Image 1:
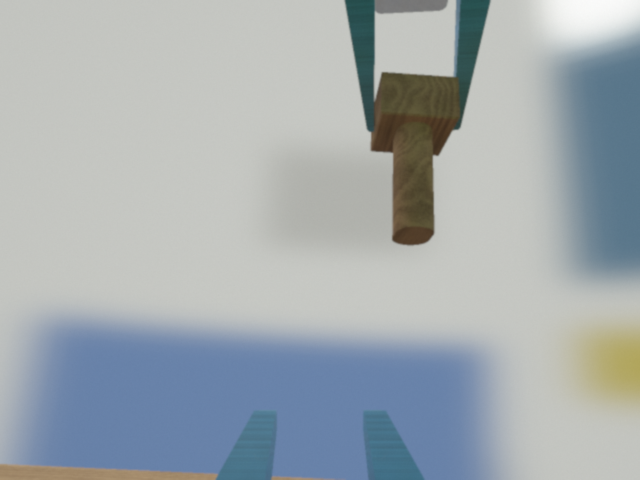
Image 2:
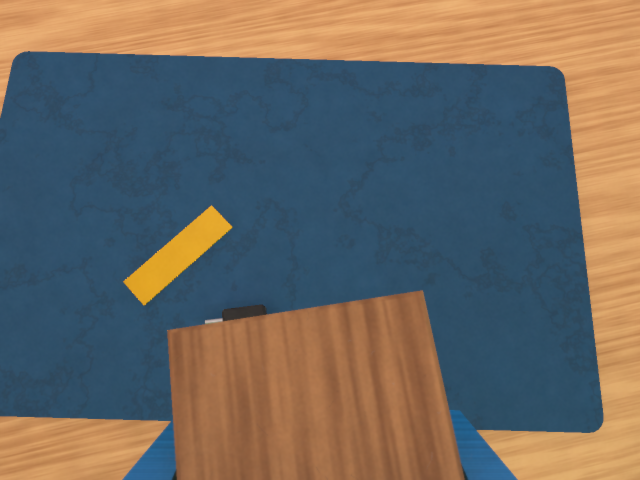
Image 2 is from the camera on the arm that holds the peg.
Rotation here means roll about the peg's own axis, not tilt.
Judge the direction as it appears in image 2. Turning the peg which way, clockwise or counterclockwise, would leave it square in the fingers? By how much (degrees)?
9° clockwise
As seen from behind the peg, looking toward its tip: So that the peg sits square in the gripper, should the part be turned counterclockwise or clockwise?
clockwise
